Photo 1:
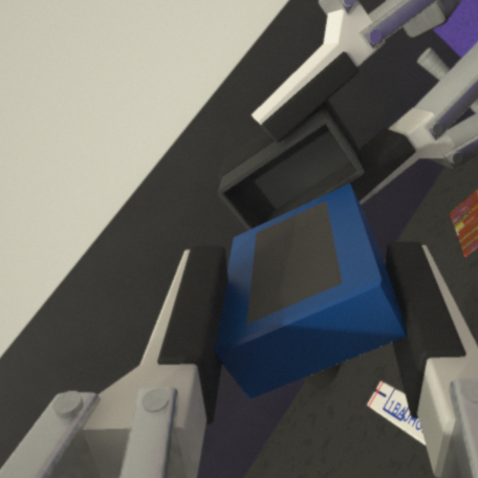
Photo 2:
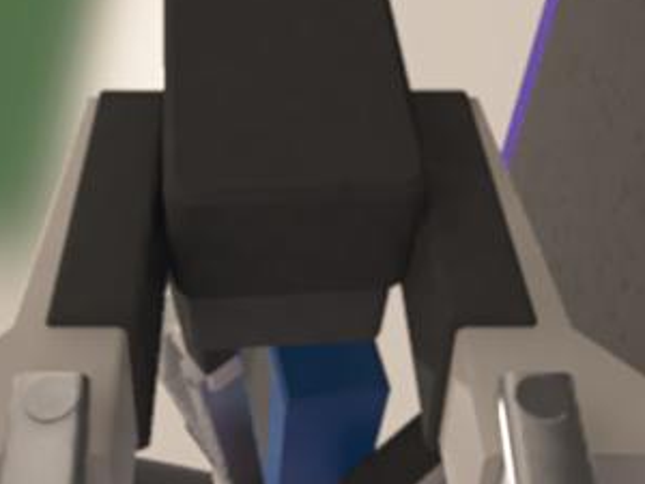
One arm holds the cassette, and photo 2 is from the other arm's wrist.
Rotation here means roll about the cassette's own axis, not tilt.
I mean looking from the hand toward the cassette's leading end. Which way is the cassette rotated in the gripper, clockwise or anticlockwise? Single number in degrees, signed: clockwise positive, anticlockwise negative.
-26
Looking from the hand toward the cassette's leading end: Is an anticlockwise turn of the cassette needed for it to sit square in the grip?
No
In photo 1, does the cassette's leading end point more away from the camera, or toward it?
Away
